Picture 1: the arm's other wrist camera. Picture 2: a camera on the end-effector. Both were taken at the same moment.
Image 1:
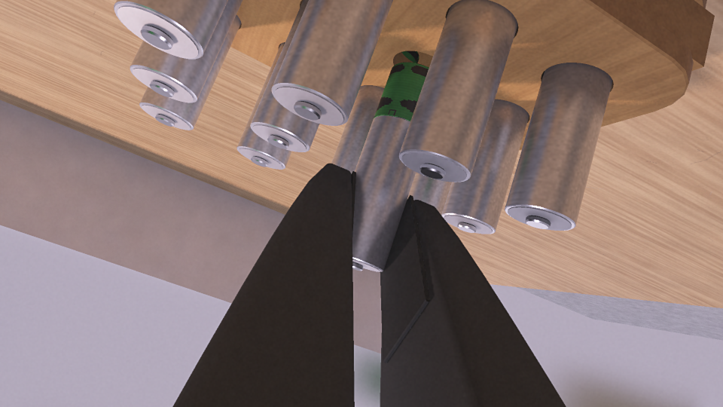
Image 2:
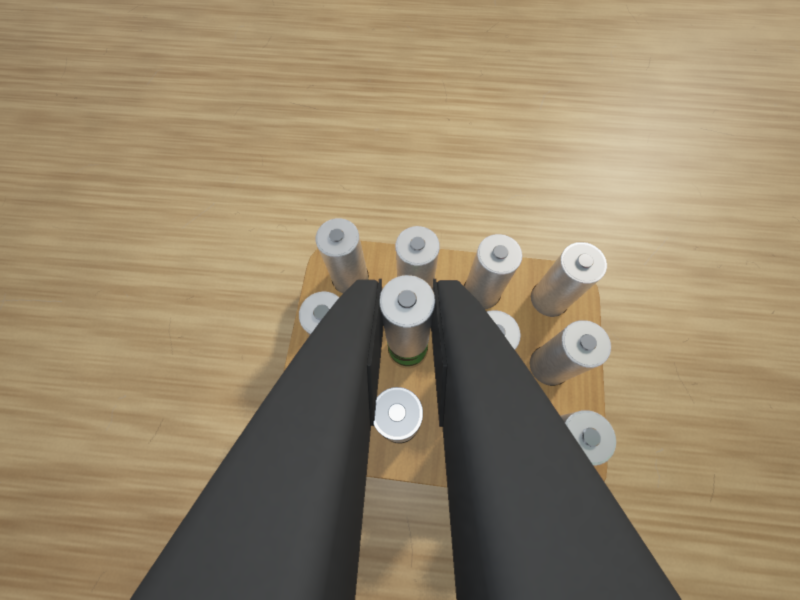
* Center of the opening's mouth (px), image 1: (420, 68)
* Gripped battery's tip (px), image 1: (418, 77)
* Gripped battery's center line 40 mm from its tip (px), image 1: (367, 223)
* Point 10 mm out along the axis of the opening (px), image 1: (408, 102)
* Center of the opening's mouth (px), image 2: (407, 348)
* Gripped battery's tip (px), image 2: (407, 347)
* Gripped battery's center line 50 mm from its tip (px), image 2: (407, 300)
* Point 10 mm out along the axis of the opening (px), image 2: (407, 341)
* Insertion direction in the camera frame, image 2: [0.01, 0.35, 0.94]
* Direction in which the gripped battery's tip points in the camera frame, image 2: [0.02, 0.35, 0.94]
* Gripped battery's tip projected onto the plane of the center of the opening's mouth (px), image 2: (407, 349)
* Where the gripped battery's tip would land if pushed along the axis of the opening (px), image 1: (421, 68)

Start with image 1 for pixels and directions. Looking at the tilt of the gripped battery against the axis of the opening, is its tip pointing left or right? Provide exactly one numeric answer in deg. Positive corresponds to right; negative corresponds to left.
0

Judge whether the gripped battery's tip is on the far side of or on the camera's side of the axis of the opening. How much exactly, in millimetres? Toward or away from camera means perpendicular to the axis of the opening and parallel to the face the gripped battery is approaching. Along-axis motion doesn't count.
Camera's side, 0.2 mm

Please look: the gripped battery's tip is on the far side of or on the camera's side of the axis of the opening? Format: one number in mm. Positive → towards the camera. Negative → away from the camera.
0.2

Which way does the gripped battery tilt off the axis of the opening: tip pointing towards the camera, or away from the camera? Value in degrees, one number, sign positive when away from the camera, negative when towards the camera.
0
